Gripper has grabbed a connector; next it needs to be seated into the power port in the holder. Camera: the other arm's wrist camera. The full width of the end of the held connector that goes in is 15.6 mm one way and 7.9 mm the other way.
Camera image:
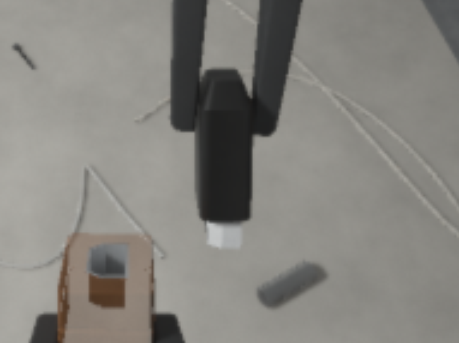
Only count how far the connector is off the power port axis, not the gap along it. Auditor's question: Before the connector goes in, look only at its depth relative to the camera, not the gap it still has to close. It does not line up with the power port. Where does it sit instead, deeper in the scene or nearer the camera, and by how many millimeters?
Deeper in the scene, 14.7 mm
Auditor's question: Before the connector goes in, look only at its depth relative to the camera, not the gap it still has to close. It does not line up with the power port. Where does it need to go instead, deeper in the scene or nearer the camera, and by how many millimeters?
Nearer the camera, 14.7 mm
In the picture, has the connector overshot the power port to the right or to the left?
It has overshot to the right.
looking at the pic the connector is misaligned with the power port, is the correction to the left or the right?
to the left
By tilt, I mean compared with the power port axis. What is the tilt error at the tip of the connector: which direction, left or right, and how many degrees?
Right, 2.5°
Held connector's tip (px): (221, 235)
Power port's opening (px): (108, 260)
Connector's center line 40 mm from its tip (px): (223, 85)
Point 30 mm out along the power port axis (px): (108, 143)
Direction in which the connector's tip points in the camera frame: [0.04, 0.95, 0.30]
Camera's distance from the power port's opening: 17.0 cm
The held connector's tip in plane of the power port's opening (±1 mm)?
Yes
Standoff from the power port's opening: 0.7 mm
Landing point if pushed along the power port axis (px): (221, 237)
